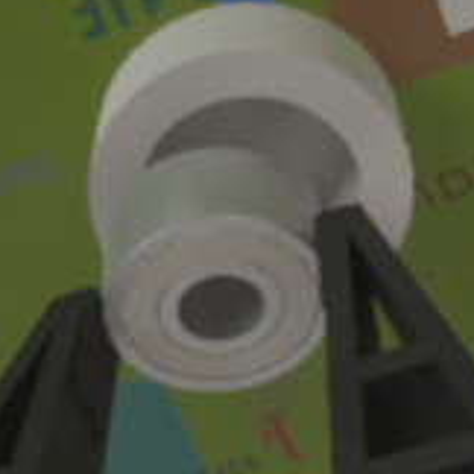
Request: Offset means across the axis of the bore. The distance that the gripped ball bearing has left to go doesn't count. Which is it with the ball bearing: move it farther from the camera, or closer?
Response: Move it closer to the camera, 3.0 mm.

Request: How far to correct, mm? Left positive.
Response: -4.2 mm

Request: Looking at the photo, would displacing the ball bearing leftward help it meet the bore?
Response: No

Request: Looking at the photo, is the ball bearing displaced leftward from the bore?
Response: Yes

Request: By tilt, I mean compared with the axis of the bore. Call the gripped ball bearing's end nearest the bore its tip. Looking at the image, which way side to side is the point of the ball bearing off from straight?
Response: Left

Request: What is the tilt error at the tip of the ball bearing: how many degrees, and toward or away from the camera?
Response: 7.7° toward the camera

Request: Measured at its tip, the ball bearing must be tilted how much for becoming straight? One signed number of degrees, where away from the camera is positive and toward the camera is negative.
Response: +7.7°

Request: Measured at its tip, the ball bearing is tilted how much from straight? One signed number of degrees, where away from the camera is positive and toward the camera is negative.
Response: -7.7°
